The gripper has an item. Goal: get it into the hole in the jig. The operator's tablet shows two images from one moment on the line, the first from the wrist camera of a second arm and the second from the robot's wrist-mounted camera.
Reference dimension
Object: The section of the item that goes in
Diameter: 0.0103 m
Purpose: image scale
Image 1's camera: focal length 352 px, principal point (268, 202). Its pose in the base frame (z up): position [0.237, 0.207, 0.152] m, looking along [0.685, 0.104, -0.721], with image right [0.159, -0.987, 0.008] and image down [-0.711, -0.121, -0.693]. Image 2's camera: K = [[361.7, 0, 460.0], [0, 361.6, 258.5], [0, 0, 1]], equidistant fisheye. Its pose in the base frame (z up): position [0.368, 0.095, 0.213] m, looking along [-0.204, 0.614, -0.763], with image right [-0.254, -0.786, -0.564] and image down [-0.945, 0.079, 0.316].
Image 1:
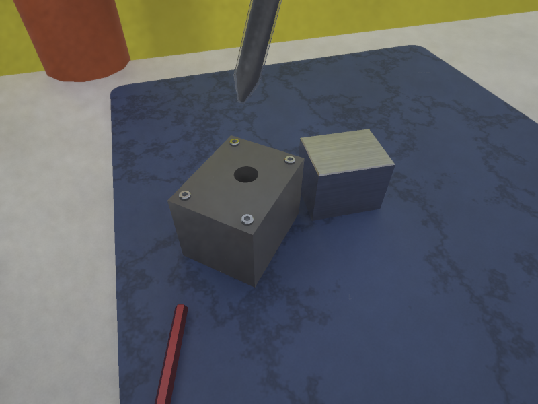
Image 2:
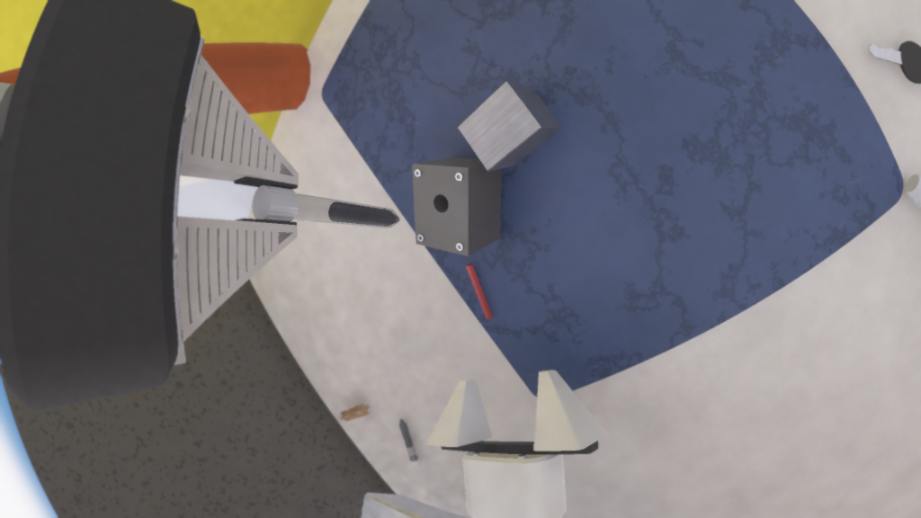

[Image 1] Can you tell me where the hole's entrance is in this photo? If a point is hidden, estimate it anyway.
(246, 174)
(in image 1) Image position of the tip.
(241, 102)
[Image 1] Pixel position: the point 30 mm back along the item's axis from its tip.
(261, 20)
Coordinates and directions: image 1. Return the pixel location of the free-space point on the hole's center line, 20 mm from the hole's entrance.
(244, 139)
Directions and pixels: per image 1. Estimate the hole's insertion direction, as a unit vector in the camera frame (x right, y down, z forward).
[-0.01, 0.69, 0.72]
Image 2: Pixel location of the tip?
(398, 219)
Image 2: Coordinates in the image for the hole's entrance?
(440, 203)
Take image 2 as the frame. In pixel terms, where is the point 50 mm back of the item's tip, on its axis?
(332, 211)
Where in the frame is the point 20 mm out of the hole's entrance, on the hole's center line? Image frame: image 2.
(419, 210)
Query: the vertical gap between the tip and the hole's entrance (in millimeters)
38 mm
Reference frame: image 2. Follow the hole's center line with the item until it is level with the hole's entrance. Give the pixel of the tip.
(440, 205)
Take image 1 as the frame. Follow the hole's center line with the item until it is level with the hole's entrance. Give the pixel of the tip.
(245, 175)
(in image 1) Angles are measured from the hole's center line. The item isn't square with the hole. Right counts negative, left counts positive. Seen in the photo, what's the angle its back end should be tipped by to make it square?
16.6°
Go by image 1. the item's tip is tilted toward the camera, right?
yes
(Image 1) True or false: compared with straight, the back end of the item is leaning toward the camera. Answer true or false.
false
